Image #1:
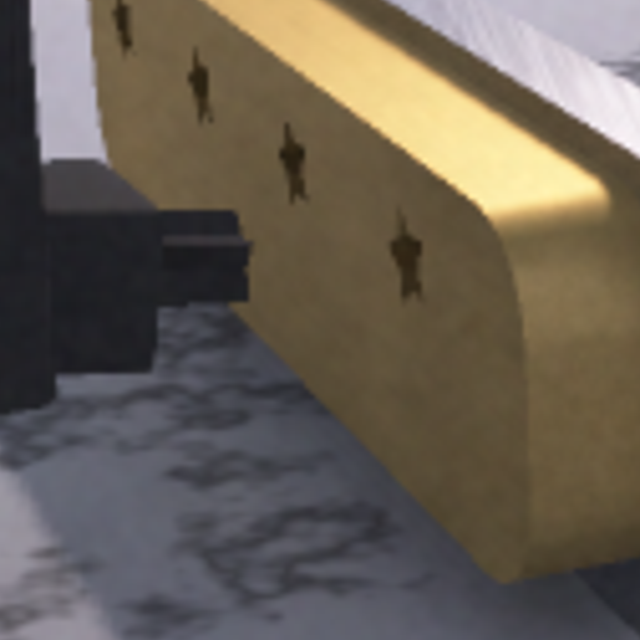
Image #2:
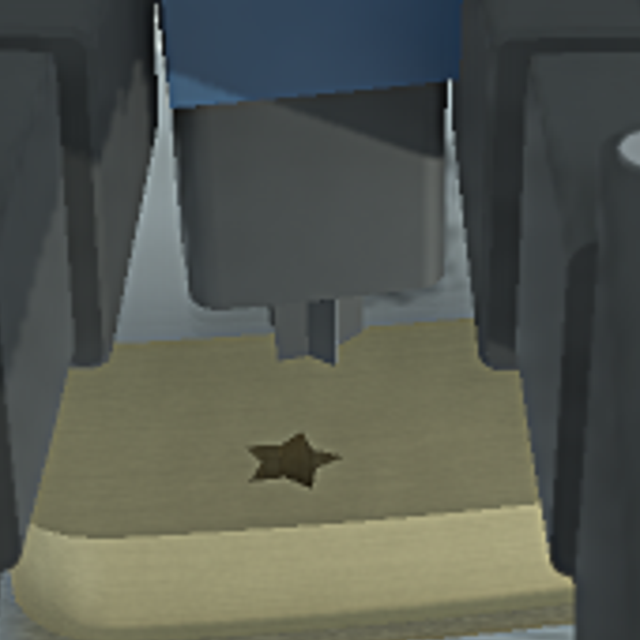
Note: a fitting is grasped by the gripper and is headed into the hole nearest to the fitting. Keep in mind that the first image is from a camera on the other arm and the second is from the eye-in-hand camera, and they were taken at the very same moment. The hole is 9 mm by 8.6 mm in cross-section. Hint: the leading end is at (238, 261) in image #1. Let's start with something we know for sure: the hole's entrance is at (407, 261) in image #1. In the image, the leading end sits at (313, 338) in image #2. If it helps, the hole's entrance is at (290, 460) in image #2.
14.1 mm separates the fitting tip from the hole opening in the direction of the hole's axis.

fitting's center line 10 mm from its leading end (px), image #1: (123, 263)
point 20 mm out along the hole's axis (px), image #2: (283, 273)
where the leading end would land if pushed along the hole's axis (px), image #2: (317, 469)
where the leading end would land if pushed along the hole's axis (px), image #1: (397, 235)
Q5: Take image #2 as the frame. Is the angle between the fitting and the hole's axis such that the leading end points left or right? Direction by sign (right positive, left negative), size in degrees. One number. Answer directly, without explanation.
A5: 0
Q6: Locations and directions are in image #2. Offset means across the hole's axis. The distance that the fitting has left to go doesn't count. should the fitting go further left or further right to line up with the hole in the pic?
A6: further left
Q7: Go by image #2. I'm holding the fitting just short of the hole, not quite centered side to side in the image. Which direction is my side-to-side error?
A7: Rightward.
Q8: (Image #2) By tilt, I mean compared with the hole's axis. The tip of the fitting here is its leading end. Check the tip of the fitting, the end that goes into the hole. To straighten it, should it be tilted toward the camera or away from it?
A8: Toward the camera
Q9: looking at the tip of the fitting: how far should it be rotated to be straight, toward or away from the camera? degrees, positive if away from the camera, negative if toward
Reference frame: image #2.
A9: -9°
